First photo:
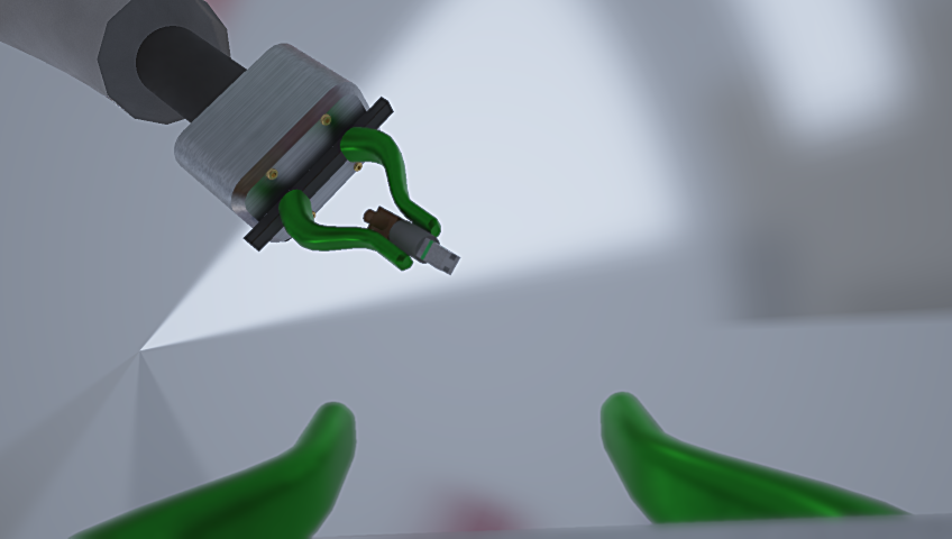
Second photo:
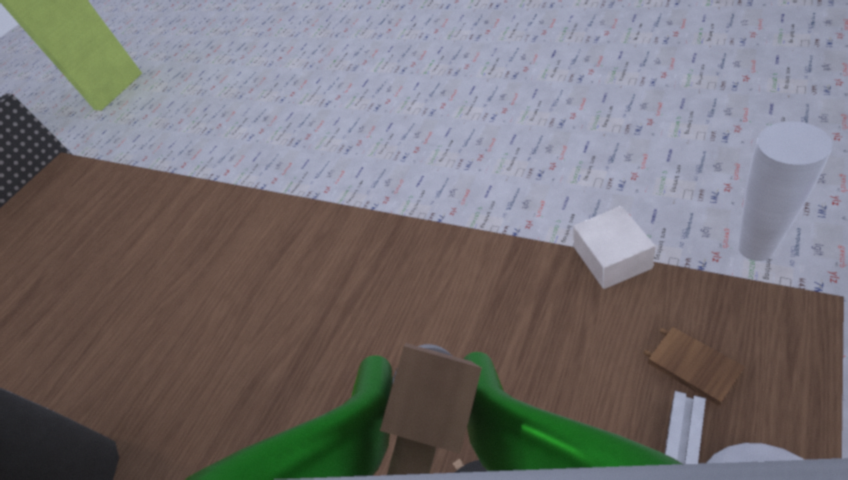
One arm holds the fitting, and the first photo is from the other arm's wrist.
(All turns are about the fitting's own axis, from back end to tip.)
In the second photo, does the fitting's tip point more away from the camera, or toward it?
Away
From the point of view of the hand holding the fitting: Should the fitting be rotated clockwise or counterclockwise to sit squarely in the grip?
Counterclockwise
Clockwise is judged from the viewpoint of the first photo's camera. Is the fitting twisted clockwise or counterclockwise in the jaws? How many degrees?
Counterclockwise, 17 degrees
